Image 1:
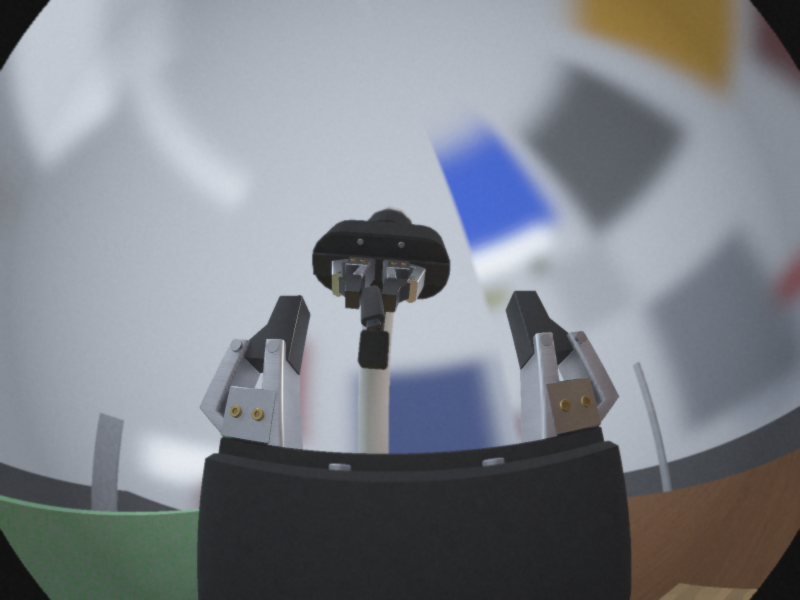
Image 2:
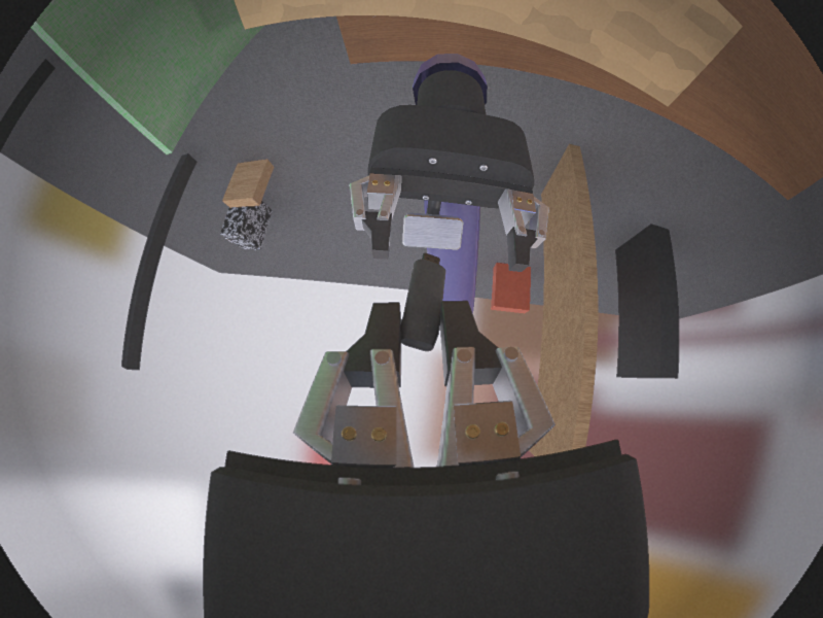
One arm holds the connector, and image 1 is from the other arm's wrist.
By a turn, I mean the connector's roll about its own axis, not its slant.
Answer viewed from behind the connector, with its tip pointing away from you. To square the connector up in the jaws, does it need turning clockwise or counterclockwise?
Counterclockwise
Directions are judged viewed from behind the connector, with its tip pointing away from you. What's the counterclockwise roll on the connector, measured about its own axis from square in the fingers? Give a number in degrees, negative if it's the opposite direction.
-19
